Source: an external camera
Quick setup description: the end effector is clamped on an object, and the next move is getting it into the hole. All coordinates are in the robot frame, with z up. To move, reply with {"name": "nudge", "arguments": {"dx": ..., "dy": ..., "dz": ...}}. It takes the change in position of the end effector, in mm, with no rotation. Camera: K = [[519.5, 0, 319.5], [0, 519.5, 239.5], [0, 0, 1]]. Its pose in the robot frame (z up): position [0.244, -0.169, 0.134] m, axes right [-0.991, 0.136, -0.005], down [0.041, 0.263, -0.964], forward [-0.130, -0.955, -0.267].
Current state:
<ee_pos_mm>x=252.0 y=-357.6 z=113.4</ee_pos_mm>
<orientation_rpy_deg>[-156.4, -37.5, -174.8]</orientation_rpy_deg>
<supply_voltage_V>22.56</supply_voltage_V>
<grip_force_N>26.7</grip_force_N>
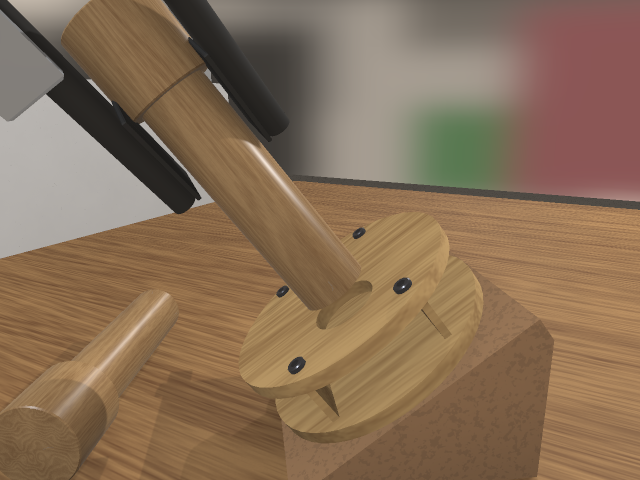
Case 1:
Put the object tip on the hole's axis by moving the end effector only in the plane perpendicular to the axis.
{"name": "nudge", "arguments": {"dx": 1.1, "dy": 0.2, "dz": -0.8}}
